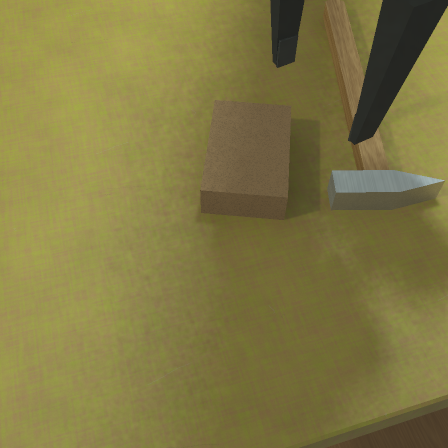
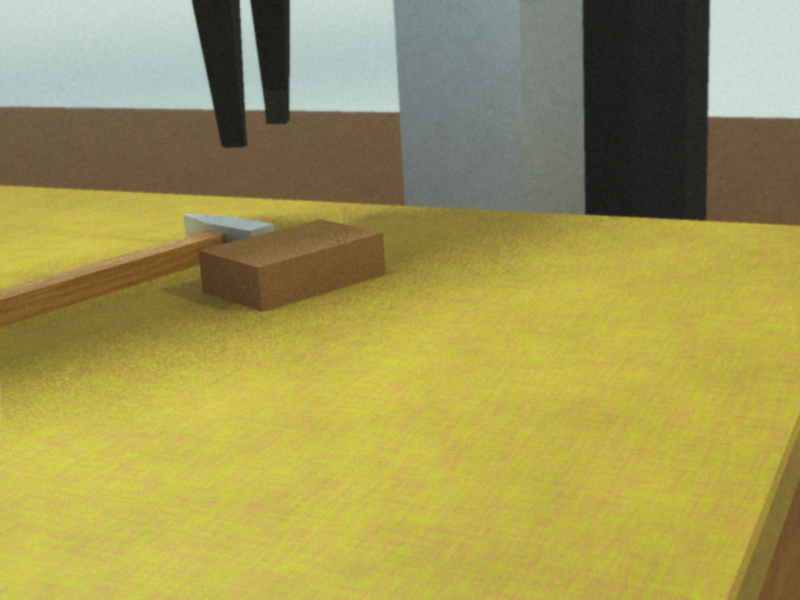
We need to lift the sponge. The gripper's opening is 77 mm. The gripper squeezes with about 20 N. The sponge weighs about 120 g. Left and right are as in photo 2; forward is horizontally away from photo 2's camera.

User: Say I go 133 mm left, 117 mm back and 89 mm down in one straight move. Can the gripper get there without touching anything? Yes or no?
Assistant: No
